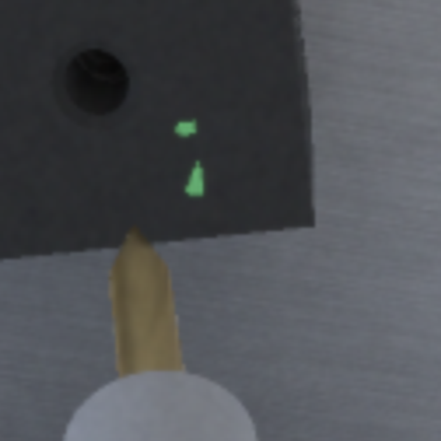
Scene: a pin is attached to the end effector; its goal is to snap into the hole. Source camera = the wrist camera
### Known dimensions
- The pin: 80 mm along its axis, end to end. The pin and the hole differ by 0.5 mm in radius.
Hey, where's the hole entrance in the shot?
(95, 86)
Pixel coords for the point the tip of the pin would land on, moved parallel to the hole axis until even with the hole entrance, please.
(150, 144)
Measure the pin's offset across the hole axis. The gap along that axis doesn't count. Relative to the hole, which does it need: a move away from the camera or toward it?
toward
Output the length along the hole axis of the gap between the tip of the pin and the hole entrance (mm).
20.2 mm
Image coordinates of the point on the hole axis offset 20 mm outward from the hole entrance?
(73, 166)
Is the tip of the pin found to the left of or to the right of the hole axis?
Right
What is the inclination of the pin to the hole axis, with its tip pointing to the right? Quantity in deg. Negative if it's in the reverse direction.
-9
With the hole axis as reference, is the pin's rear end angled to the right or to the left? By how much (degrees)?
Right, 9°
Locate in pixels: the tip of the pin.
(134, 230)
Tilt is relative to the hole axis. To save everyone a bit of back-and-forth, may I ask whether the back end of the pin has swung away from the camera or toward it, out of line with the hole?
Away
